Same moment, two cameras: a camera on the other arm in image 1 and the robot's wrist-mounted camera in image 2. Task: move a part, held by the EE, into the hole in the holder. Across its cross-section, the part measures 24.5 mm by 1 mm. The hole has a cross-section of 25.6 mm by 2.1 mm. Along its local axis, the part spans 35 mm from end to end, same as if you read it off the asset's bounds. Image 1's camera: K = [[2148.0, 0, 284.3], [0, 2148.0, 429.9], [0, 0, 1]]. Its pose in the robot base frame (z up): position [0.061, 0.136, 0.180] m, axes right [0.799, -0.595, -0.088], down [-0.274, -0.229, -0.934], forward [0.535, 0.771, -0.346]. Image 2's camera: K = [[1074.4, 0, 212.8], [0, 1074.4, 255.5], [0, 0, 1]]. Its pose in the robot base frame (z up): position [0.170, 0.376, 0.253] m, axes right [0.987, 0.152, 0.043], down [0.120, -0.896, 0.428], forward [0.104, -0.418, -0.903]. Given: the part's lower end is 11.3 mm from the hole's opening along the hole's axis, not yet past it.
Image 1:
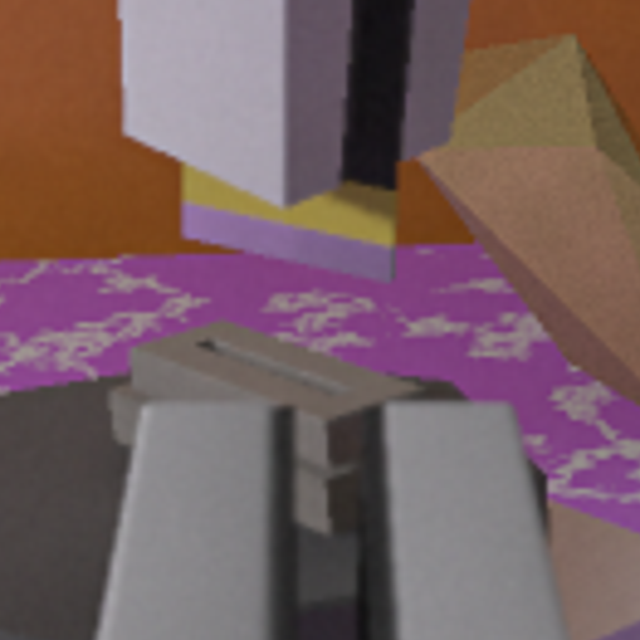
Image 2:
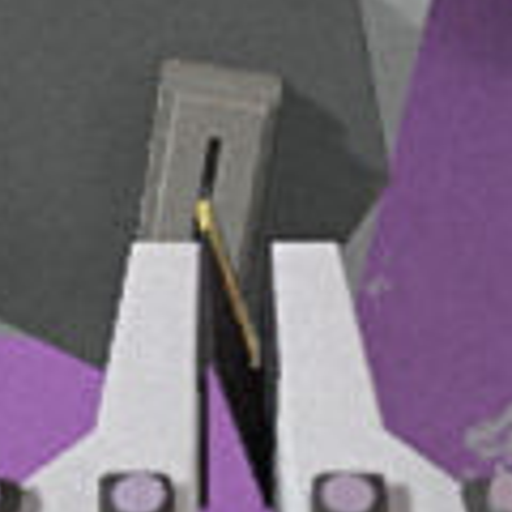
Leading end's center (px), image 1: [287, 258]
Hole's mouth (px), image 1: [270, 366]
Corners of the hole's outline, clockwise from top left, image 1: [196, 344], [211, 339], [352, 389], [335, 395]
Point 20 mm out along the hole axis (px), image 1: [253, 183]
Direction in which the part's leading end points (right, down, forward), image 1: [-0.02, 0.89, 0.46]
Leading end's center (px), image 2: [226, 258]
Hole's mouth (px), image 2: [202, 220]
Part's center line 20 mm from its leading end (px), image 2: [233, 351]
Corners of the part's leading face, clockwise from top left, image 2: [198, 187], [205, 185], [252, 324], [245, 325]
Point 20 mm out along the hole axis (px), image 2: [207, 281]
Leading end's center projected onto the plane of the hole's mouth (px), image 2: [222, 225]
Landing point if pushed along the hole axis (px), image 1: [296, 359]
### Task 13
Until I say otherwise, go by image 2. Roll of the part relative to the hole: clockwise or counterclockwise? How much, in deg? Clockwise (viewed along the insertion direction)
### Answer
25.7 degrees counterclockwise
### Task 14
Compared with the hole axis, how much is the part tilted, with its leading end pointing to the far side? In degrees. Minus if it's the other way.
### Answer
-9.1
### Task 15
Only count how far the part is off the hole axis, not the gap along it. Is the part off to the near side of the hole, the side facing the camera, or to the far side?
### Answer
far
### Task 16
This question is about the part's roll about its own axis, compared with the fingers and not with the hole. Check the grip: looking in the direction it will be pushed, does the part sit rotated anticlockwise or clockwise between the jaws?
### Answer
It sits rotated anticlockwise between the jaws.
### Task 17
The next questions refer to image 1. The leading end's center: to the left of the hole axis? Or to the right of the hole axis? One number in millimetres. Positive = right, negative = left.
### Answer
2.8
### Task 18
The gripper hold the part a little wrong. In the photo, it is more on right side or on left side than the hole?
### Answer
Right side
